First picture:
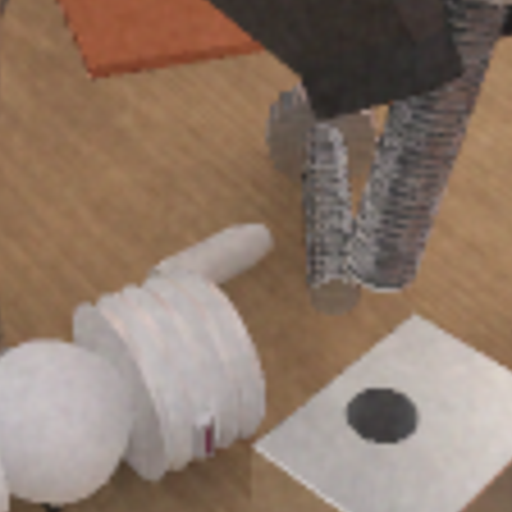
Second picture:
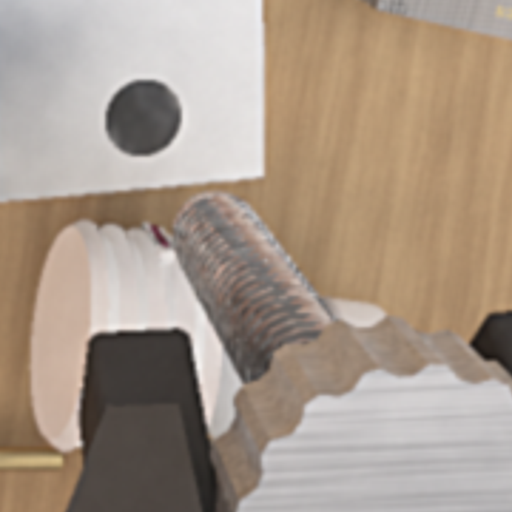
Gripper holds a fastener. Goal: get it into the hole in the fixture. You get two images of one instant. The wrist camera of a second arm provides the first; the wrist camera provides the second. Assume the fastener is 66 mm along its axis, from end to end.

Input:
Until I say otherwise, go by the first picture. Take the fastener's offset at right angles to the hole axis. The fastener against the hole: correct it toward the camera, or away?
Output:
toward the camera
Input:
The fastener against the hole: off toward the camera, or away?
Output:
away
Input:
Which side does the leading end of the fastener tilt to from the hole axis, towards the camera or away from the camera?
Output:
towards
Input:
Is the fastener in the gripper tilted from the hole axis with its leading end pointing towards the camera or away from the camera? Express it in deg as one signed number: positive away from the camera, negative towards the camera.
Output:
-2
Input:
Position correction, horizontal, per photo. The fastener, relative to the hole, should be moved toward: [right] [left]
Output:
Right
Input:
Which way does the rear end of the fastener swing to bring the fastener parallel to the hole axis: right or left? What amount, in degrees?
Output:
9° left
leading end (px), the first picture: (378, 270)
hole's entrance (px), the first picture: (382, 415)
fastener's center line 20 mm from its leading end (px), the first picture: (410, 170)
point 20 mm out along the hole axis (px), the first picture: (392, 330)
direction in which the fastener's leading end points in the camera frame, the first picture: [-0.22, 0.79, 0.57]
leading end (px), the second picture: (215, 234)
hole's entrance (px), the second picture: (143, 118)
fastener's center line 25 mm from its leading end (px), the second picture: (268, 319)
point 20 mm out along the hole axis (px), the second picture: (186, 171)
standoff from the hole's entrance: 30.8 mm
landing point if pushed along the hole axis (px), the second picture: (145, 141)
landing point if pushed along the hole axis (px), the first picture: (364, 404)
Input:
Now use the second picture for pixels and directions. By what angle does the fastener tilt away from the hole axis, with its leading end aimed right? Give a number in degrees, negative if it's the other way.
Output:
7
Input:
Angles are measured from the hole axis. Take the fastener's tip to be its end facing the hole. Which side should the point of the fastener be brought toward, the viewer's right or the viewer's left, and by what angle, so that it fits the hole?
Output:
The viewer's left, 7°
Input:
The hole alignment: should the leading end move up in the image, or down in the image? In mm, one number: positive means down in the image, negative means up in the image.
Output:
-3.8
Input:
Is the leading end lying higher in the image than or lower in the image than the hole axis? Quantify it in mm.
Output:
3.8 mm lower
